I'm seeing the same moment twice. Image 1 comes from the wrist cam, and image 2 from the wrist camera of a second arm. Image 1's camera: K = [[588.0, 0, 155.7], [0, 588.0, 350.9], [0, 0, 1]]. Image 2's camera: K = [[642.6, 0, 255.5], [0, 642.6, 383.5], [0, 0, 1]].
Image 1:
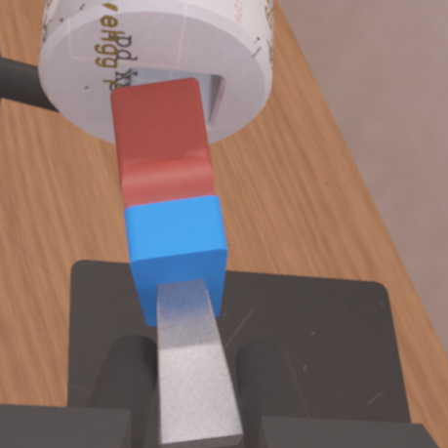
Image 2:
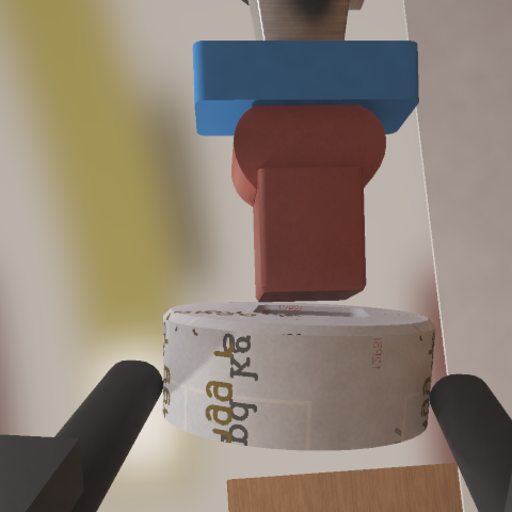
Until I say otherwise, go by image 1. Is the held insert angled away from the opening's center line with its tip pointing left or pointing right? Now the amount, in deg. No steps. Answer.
Left, 9.7 deg

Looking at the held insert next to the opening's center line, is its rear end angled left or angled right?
Right

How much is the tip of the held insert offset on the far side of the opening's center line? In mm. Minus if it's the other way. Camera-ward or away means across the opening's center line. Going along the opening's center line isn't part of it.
-1.0

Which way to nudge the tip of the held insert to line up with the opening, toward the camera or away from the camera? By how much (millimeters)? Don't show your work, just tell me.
Away, 1.0 mm

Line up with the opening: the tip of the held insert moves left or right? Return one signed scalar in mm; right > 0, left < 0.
3.7

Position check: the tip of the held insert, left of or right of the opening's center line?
Left

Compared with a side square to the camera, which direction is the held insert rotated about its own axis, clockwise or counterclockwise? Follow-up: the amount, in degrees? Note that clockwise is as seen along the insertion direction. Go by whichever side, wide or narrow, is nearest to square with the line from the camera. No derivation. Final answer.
Clockwise, 1.3 deg

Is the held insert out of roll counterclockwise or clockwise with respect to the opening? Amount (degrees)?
Counterclockwise, 7.4 deg

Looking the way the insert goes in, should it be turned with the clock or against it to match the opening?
With it

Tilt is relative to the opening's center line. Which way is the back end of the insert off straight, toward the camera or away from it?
Toward the camera, by 3.8°.
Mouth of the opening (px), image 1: (172, 101)
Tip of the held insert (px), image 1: (156, 110)
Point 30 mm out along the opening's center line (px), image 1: (165, 219)
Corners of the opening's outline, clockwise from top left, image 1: (129, 69), (223, 77), (208, 129), (127, 122)
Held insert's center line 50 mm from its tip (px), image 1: (183, 308)
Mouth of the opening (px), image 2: (310, 310)
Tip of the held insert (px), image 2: (307, 296)
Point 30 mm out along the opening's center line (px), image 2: (318, 159)
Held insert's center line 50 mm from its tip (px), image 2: (300, 46)
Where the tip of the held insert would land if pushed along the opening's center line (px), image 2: (306, 311)
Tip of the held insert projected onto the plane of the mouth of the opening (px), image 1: (157, 98)

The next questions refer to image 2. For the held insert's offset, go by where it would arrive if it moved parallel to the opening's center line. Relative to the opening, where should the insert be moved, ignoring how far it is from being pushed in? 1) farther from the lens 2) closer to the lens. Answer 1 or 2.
1
